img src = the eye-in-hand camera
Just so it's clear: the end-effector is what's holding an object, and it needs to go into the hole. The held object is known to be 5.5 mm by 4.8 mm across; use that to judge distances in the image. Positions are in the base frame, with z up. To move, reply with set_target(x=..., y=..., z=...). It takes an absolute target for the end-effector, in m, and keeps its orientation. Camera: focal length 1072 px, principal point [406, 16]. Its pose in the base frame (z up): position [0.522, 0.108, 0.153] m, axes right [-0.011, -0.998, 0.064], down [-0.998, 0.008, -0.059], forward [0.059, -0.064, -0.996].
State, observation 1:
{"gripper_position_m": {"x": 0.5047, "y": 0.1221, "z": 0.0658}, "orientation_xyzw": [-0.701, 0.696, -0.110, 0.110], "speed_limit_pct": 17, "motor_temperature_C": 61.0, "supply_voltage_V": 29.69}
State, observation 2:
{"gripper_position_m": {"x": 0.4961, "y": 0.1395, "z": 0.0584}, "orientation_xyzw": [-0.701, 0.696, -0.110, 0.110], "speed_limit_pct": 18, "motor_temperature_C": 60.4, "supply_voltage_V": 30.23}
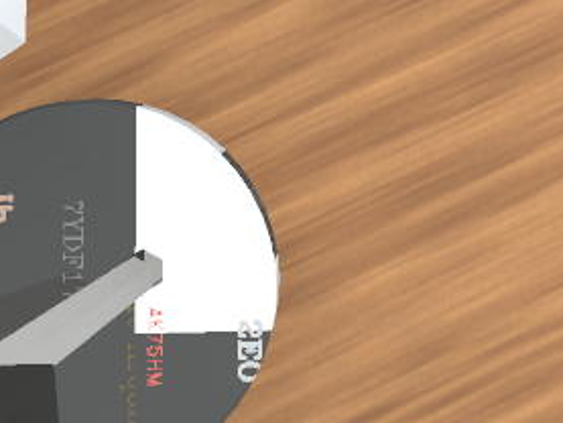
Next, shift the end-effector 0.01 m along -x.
set_target(x=0.4861, y=0.1395, z=0.0584)

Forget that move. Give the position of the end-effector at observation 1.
{"x": 0.5047, "y": 0.1221, "z": 0.0658}

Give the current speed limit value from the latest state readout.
18%
